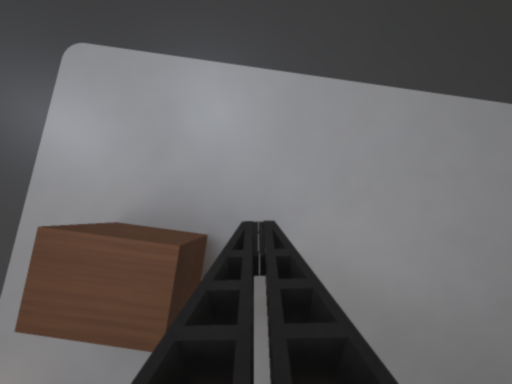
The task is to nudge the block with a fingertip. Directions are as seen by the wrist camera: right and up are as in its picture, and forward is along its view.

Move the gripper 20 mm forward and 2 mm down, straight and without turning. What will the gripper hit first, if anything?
Nothing

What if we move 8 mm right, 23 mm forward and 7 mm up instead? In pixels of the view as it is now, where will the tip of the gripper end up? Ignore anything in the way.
(272, 210)

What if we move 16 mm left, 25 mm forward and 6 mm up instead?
(228, 212)

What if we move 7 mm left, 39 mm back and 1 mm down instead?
(235, 260)

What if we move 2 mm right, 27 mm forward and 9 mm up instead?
(261, 207)
